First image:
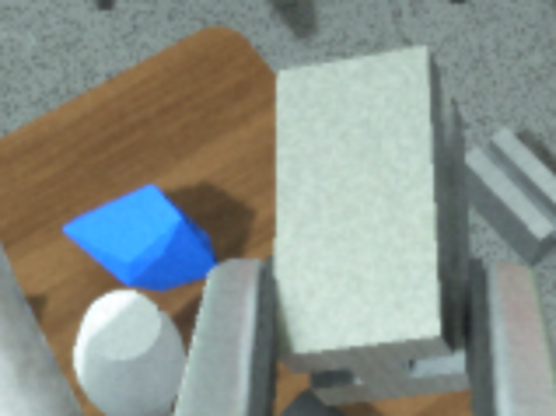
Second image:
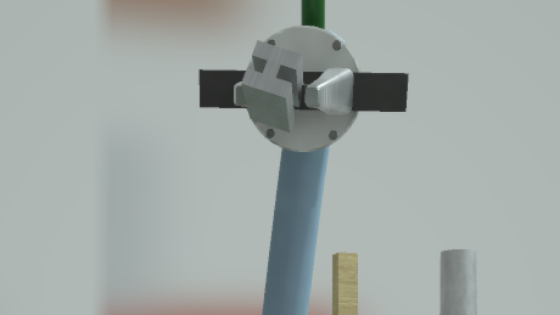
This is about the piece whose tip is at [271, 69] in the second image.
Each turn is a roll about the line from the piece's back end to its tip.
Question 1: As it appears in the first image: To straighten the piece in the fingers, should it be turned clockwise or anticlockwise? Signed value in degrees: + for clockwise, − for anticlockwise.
+17
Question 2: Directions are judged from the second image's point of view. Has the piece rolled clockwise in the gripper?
Yes
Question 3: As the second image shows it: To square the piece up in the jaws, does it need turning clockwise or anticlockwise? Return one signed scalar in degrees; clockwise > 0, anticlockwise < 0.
-17
